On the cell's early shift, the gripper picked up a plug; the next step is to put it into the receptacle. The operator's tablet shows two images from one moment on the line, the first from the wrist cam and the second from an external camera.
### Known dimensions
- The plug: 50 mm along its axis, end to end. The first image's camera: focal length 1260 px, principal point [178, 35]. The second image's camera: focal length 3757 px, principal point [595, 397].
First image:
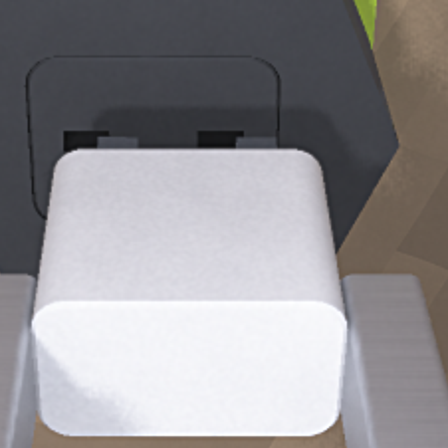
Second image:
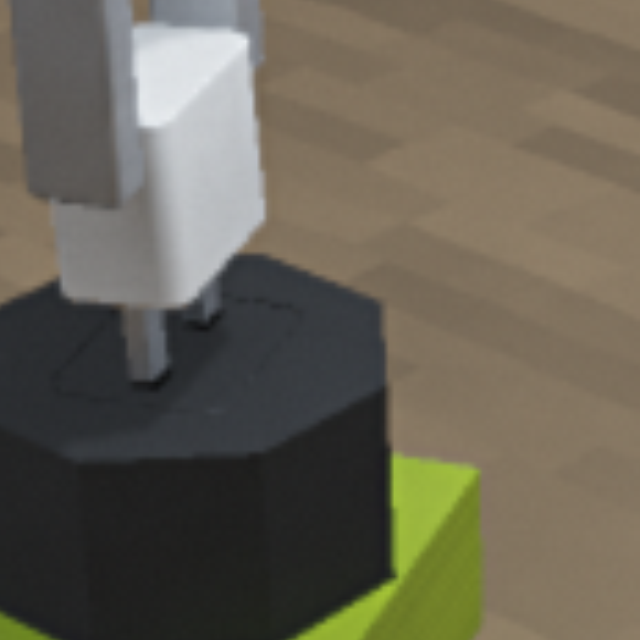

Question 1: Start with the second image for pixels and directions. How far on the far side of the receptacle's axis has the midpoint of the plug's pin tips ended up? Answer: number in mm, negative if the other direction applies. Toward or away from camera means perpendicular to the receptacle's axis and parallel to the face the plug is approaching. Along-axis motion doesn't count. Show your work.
The second image: tip at [176, 344], receptacle at [177, 349]
The first image: tip at [187, 145], receptacle at [153, 144]
Let g be the gap along the axis, d the offset away from the second image's camera, and s the offset to the right in the second image
s ≈ -0.2 mm
In the second image it looks 0.8 mm out along the axis: 0.88 g + 0.47 d = 0.8
In the first image it looks 5.4 mm across the axis (right is positive): -0.89 d - 0.46 s = 5.4
Solving: g = 4.1 mm, d = -6.0 mm
So: -6.0
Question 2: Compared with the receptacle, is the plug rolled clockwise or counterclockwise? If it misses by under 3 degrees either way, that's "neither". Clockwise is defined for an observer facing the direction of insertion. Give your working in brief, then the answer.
Across its tip, its midline runs from [165, 343] to [186, 345]
Matched to the receptacle, that would run from [165, 343] to [186, 345]
So it's rolled about 0°
So: neither
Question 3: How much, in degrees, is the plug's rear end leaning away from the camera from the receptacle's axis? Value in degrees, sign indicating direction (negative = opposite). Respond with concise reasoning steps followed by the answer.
Tip at [176, 344]
50 mm back along its center line: [144, 73]
If it were straight, that would be at [156, 74]
The difference has a component of 2.4 px away from the camera
At about 2.5 px/mm, that's 2.4 / 2.5 = 1.0 mm
Its rear end leans asin(1.0 / 50) = 1° that way, so its tip points towards the camera
So: +1
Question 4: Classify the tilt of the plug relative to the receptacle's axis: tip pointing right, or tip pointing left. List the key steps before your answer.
Tip at [176, 344]
50 mm back along its center line: [144, 73]
If it were straight, that would be at [156, 74]
The difference has a component of 11.4 px left
At about 6.16 px/mm, that's 11.4 / 6.16 = 1.9 mm
Its rear end leans asin(1.9 / 50) = 2° that way, so its tip points right
So: Right
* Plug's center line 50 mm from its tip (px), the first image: [188, 373]
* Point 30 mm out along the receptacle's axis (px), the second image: [166, 191]
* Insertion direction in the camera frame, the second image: [0.01, 0.87, 0.49]
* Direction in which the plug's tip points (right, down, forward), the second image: [0.05, 0.88, 0.47]
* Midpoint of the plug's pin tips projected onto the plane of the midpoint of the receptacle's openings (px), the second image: [177, 365]
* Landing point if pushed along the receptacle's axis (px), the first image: [187, 132]
